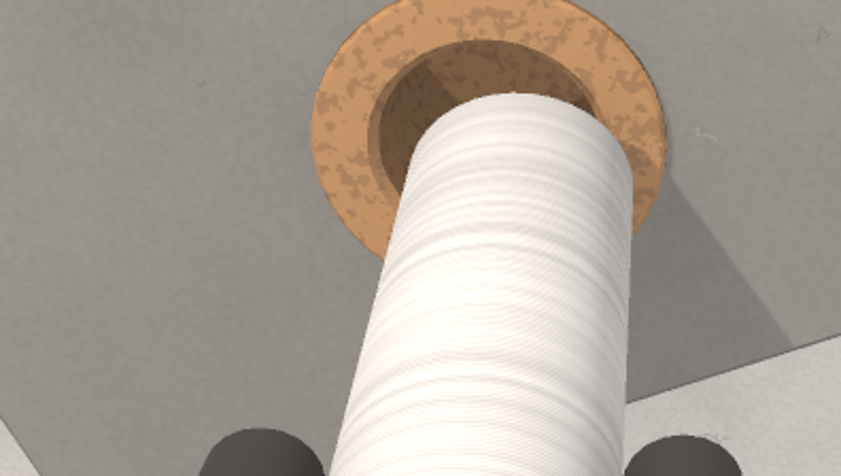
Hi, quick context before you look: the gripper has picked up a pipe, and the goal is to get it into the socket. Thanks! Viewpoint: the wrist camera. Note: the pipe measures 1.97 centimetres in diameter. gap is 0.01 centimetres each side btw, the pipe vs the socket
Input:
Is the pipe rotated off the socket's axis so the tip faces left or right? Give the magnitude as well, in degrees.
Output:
Left, 1 degree

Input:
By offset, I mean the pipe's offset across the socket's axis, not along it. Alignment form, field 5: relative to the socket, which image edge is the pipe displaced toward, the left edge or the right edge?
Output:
Right edge

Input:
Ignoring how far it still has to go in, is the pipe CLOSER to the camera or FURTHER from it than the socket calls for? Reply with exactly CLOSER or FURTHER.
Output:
FURTHER

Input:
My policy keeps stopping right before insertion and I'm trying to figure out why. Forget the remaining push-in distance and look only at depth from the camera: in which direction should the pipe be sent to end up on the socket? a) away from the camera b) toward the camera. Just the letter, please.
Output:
b

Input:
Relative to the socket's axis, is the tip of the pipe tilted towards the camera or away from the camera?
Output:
Towards

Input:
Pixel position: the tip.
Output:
(521, 186)

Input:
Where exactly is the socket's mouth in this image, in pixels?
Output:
(488, 149)

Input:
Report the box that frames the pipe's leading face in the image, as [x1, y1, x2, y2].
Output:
[408, 93, 633, 273]

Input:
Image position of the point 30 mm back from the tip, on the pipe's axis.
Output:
(482, 452)

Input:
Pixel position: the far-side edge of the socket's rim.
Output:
(470, 241)

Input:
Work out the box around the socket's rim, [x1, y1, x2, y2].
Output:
[376, 48, 600, 244]

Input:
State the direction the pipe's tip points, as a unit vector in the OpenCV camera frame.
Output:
[0.00, -0.47, 0.88]

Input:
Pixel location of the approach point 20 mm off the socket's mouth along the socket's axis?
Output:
(458, 280)

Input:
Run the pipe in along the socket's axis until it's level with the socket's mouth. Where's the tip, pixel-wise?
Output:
(524, 165)

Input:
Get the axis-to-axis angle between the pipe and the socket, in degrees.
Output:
6 degrees
